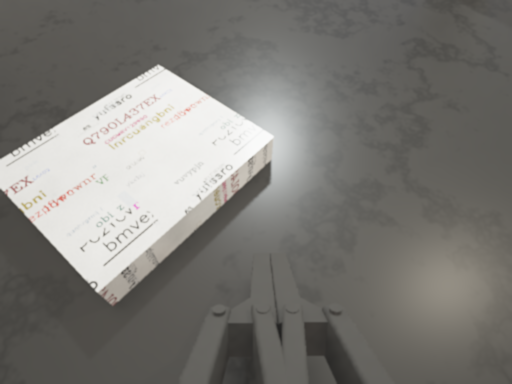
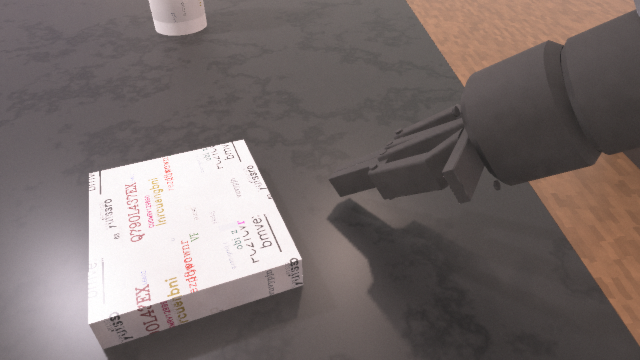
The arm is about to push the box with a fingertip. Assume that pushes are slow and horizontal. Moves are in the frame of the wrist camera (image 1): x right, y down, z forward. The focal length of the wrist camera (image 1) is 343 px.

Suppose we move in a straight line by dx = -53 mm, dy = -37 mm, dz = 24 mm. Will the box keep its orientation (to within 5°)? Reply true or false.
true

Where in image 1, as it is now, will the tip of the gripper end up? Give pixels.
(170, 189)

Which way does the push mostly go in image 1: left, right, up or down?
left

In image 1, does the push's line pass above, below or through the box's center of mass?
Through it

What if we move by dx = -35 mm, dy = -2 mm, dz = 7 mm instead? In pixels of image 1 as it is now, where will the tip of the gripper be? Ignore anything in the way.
(197, 258)

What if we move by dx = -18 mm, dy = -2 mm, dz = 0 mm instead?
(231, 262)
